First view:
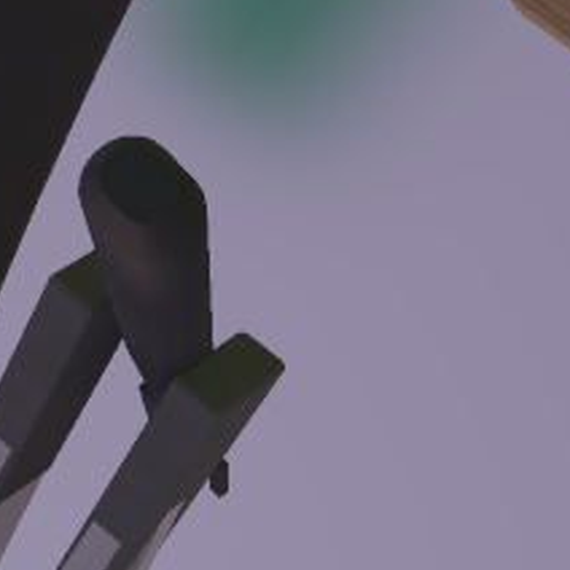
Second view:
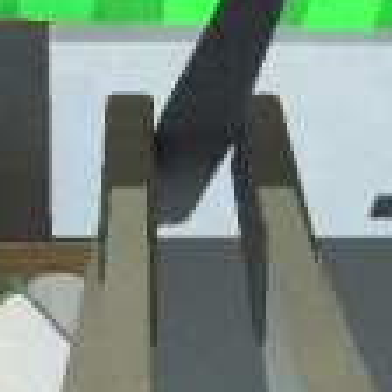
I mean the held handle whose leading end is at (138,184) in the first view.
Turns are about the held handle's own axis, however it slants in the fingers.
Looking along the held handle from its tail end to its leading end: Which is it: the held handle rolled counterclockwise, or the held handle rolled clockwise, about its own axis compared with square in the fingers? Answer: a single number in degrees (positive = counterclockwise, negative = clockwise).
+6

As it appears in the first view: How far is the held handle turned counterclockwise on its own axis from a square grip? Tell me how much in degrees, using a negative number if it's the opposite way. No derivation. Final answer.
-6

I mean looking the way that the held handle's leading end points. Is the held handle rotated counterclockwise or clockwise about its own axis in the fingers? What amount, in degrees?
6° counterclockwise

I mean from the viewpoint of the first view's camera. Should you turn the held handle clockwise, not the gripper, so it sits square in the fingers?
no
